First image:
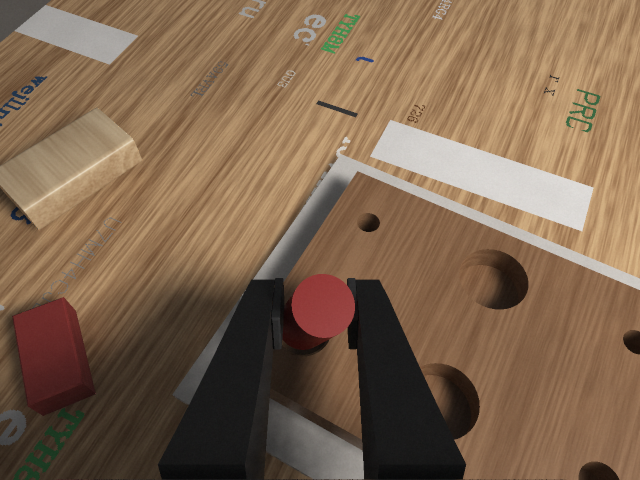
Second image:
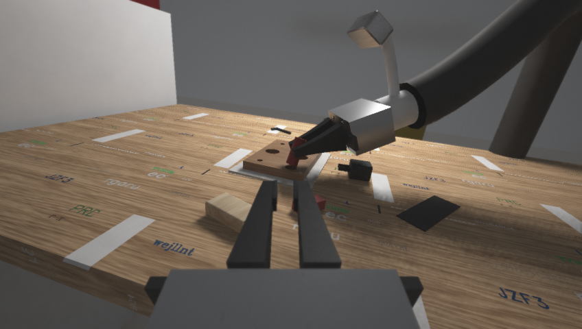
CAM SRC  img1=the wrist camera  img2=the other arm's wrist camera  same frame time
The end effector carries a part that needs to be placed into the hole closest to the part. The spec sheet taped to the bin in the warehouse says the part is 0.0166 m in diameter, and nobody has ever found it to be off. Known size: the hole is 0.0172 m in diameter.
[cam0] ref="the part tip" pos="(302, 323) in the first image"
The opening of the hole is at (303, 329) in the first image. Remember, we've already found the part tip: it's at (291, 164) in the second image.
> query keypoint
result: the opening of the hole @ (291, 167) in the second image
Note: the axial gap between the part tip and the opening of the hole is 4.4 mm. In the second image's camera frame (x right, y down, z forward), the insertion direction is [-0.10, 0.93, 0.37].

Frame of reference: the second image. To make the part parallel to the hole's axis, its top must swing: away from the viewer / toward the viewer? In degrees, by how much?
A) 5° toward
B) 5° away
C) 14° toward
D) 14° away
C
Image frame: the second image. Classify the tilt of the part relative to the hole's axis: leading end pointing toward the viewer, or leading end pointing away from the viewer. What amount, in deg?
14° toward
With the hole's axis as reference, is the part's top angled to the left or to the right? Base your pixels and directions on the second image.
Right
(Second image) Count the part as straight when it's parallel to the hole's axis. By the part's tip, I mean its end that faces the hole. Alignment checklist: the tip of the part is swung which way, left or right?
left
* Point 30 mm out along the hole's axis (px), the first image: (300, 287)
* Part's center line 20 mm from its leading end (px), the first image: (312, 315)
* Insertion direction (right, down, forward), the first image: [0.00, 0.53, 0.85]
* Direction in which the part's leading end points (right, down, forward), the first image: [-0.17, 0.27, 0.95]
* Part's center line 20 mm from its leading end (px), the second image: (296, 151)
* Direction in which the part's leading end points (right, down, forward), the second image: [-0.34, 0.93, 0.14]
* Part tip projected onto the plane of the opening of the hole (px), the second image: (291, 167)
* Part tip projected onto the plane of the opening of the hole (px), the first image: (303, 329)
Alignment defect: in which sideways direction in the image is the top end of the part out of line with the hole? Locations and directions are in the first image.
Right
